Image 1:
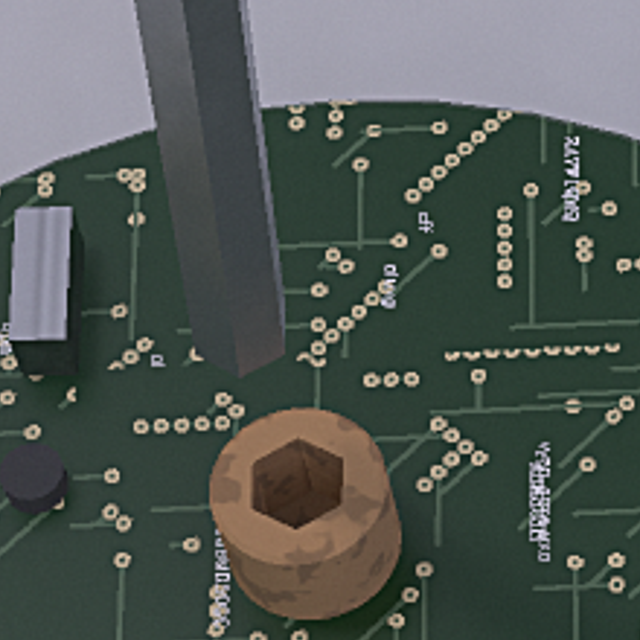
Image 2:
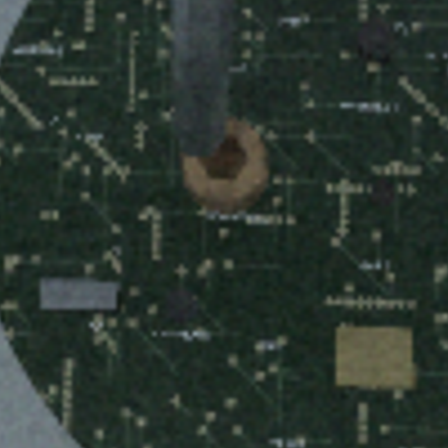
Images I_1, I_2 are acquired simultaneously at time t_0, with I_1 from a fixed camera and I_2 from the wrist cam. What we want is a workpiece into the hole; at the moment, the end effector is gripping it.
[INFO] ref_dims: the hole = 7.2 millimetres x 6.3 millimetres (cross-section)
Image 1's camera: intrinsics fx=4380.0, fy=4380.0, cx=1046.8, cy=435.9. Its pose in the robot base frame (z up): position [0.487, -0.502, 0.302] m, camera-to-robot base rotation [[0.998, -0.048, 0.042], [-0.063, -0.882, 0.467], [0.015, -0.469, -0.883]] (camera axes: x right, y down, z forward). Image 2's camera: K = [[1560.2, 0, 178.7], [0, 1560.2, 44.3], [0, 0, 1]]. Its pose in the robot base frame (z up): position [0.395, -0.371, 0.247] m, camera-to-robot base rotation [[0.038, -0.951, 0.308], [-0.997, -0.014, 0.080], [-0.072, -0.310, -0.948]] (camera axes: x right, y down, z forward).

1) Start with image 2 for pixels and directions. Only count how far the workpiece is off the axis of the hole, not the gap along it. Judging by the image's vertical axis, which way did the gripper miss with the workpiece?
Down
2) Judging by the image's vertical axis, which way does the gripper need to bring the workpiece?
Up
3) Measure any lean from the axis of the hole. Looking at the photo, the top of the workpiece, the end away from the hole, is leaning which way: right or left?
right
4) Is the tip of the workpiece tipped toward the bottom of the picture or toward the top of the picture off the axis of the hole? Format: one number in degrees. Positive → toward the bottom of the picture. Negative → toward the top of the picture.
4.6
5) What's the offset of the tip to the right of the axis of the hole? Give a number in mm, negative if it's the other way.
-2.4
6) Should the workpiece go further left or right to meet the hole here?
right
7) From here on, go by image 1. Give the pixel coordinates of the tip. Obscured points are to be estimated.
(241, 334)
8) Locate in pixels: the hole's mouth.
(297, 483)
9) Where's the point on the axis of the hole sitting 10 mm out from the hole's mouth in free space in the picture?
(276, 415)
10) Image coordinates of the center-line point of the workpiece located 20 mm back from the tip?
(220, 195)
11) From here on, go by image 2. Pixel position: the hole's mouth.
(223, 158)
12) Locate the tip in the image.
(199, 137)
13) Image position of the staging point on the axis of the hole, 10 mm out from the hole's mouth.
(220, 140)
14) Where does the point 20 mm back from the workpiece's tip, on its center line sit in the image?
(201, 81)
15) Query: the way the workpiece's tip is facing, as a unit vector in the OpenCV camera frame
[0.00, 0.39, 0.92]
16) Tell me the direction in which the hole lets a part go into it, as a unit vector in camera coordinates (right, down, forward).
[0.07, 0.31, 0.95]
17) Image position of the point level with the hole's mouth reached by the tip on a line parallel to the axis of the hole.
(206, 167)
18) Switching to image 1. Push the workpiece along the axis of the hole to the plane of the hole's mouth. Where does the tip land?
(277, 454)
